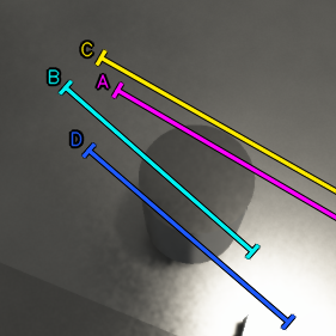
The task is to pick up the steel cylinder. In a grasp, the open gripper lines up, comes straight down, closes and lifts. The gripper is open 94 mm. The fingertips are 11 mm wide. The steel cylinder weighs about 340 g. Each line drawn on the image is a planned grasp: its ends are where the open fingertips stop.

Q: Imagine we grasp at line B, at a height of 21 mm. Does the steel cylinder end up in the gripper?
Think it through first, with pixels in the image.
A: Open fingertips: [65, 87] and [252, 251]
Way in: clear.
The fingers overlap it by 20 mm from their tips.
Width at the pads: 35 mm
Once gripped, the pads press on it head-on.
Weight: about 340 g
Center of mass: [194, 198], 1 mm horizontally from the middle of where it's gripped
The pads can hold that.
Answer: Yes.
